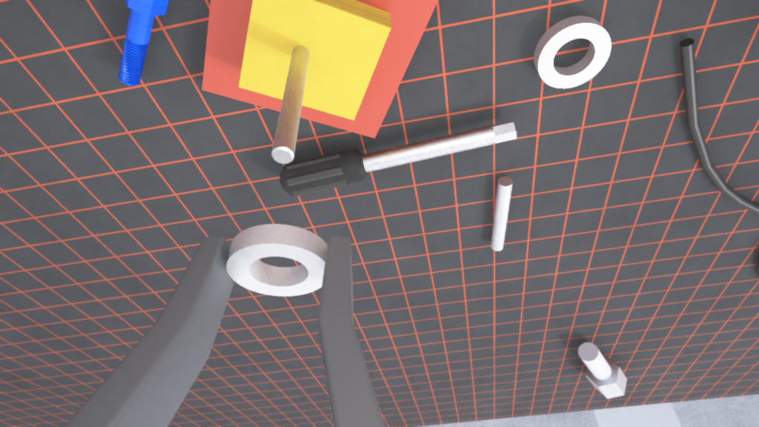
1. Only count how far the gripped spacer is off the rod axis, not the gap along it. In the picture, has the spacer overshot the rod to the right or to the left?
It has overshot to the right.

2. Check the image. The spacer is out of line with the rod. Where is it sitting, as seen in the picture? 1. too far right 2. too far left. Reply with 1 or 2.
1

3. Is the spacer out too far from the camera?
Yes

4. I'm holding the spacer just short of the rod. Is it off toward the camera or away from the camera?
It's off away from the camera.

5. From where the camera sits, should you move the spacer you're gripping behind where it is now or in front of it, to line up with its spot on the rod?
In front

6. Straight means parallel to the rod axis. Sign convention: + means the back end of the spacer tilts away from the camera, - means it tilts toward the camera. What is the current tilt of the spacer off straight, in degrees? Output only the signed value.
+4

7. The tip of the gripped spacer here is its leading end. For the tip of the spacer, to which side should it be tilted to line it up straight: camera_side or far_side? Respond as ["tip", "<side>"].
["tip", "far_side"]

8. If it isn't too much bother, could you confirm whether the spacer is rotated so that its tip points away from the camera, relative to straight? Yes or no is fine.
No
